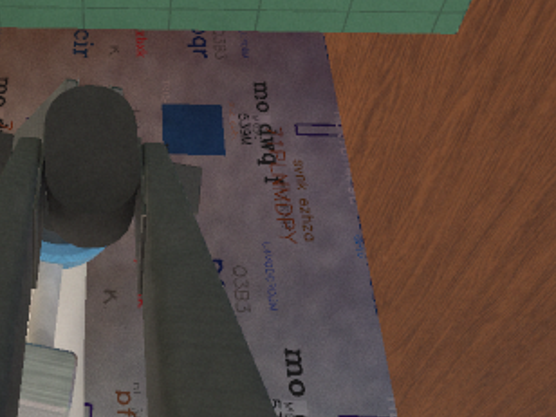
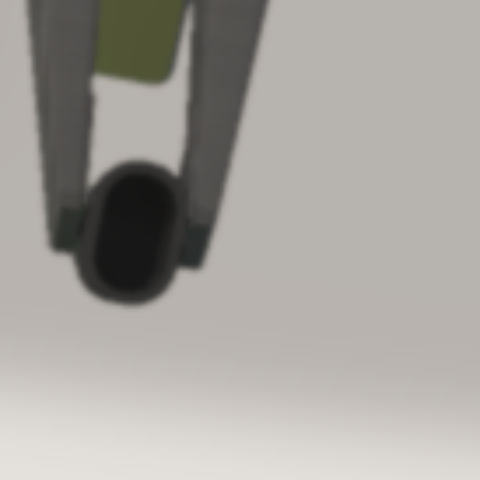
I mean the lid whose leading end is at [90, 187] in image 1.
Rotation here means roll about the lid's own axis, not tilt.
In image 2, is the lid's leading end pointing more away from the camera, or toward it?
toward
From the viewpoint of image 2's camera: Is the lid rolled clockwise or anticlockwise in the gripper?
clockwise
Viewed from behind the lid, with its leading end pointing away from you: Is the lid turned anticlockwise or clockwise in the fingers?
anticlockwise
